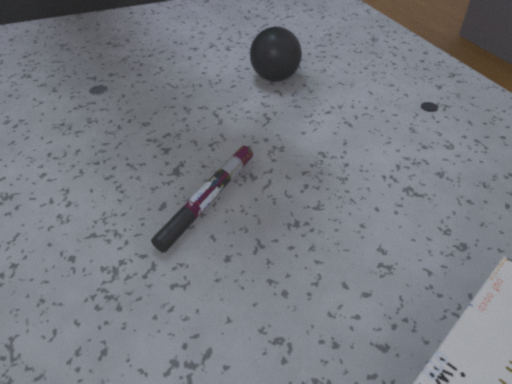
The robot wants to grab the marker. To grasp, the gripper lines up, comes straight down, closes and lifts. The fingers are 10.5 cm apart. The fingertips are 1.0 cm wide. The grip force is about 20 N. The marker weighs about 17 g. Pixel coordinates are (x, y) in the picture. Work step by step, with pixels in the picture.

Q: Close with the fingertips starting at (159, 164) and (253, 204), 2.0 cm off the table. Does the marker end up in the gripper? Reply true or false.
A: Way in: clear.
Between the pads: nothing. They close 0.4 cm short of it.
Answer: false
